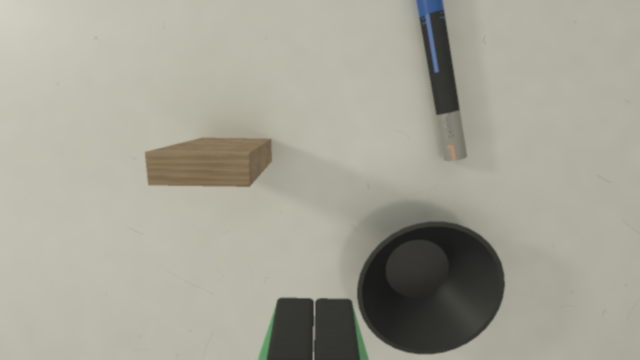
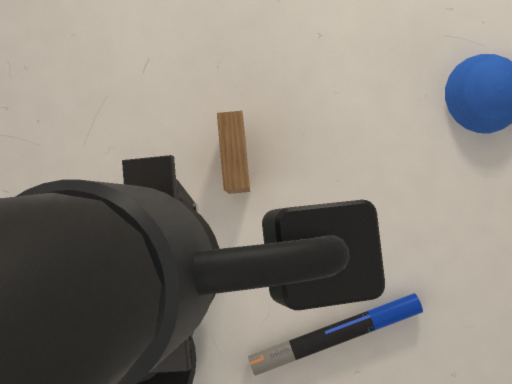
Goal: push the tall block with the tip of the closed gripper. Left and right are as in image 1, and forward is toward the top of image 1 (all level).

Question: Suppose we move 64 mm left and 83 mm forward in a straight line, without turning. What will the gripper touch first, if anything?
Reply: Nothing
